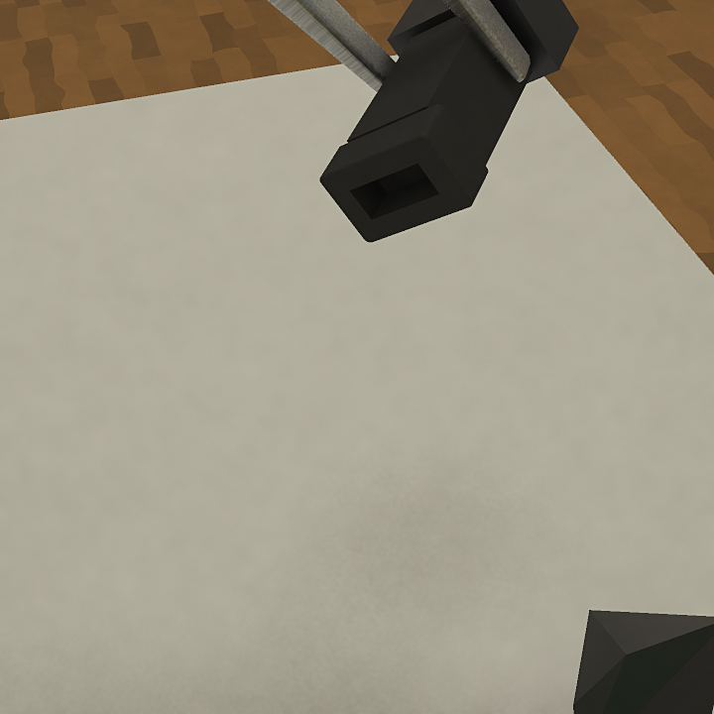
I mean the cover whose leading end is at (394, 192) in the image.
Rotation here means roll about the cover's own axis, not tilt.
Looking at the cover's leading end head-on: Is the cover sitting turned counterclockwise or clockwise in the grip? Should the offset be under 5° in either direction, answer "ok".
clockwise
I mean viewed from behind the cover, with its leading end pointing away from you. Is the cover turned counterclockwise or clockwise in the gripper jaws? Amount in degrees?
counterclockwise, 8°
